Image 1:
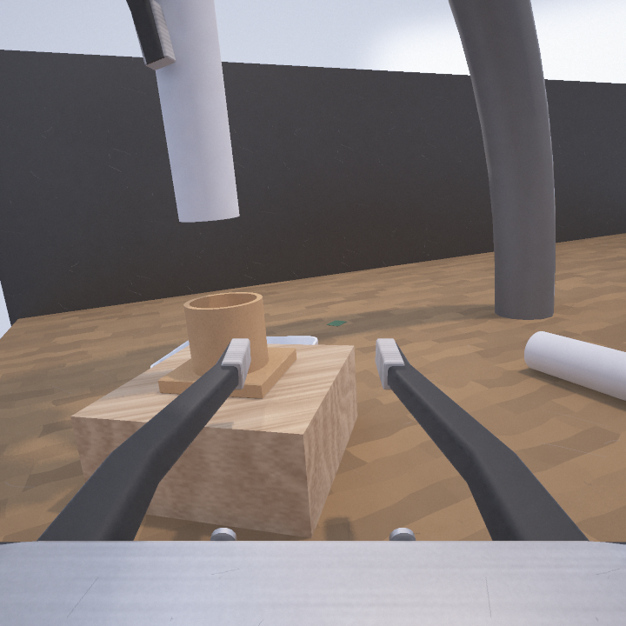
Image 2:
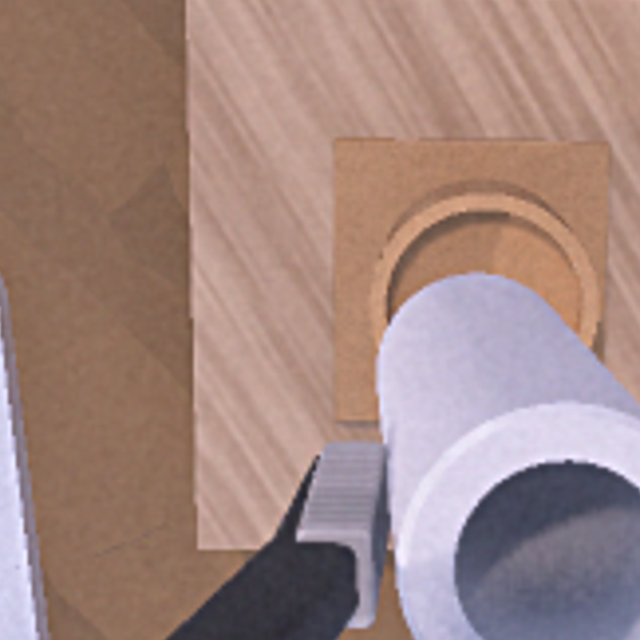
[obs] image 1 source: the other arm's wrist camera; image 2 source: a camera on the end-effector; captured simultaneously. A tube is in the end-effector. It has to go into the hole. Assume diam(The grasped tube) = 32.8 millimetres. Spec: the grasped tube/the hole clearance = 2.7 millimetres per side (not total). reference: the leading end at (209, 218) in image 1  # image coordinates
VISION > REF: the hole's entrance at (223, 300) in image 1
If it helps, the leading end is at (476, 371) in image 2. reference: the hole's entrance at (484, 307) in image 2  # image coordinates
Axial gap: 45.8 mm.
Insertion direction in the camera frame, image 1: [0.07, 0.97, 0.24]
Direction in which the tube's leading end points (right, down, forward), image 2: [-0.11, -0.16, 0.98]
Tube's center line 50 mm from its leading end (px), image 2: (504, 435)
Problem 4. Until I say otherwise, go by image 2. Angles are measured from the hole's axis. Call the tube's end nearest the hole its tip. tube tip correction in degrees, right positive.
4
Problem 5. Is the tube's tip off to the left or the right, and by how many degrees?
The left, 4°
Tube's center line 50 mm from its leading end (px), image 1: (196, 120)
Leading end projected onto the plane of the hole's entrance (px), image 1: (219, 299)
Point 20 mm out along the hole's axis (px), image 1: (219, 265)
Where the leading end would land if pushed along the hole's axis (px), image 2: (472, 326)
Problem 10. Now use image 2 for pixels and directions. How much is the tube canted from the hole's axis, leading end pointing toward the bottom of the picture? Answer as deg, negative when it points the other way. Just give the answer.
1
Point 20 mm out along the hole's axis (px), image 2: (486, 324)
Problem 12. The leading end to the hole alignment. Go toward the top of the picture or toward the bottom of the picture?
Up
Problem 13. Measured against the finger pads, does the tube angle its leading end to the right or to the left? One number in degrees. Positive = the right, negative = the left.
-6
